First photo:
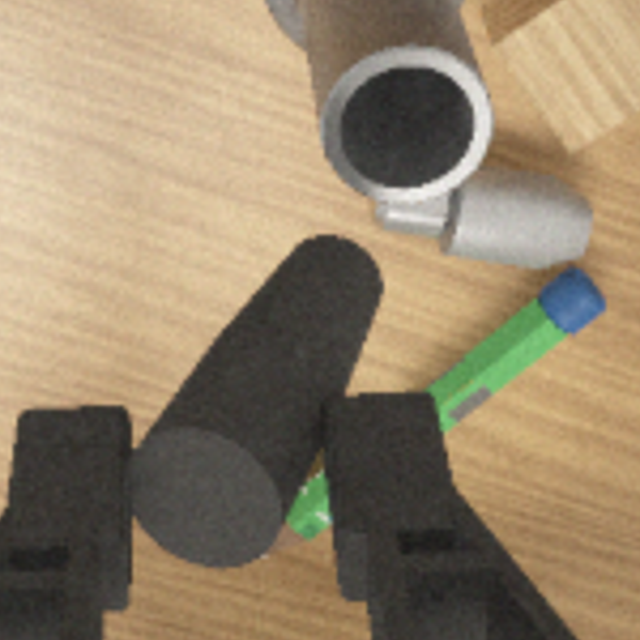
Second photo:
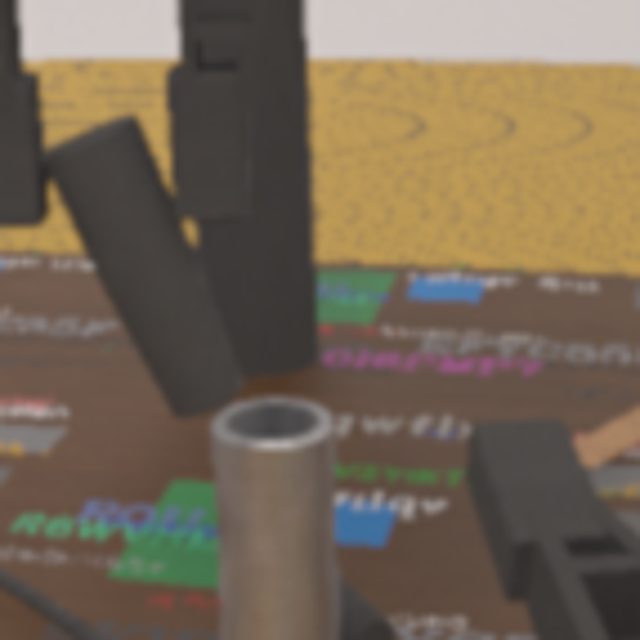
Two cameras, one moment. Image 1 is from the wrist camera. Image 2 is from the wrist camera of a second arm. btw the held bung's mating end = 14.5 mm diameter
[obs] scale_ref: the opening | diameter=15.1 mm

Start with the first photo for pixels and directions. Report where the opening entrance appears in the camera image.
(407, 128)
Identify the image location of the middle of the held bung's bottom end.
(333, 280)
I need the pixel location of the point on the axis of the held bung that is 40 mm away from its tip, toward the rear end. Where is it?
(213, 481)
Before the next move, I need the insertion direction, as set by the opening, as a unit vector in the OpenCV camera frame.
[-0.02, -0.51, 0.86]
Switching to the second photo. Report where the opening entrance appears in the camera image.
(272, 421)
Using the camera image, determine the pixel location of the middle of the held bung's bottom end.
(208, 399)
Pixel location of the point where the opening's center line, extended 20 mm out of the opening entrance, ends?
(268, 301)
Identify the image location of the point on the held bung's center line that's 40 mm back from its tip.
(97, 155)
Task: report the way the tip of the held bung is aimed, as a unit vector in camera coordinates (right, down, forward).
[0.41, 0.88, 0.26]
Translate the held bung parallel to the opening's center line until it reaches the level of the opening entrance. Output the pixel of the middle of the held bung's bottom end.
(211, 458)
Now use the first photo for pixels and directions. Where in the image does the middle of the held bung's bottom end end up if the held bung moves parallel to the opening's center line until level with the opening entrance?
(327, 239)
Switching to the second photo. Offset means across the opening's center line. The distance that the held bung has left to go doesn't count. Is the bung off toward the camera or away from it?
toward
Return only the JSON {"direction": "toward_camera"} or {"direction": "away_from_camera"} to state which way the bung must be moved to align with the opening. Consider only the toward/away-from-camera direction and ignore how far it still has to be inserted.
{"direction": "away_from_camera"}
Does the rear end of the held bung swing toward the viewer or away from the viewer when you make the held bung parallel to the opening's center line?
toward
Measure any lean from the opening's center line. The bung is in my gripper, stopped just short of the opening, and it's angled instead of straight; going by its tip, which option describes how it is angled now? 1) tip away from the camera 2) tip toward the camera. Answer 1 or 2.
2
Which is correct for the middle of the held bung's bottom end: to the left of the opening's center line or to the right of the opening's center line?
left
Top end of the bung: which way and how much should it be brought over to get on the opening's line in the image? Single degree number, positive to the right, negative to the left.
20°
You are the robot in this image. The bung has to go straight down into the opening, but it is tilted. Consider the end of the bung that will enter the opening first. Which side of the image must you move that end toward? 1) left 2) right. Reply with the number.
1
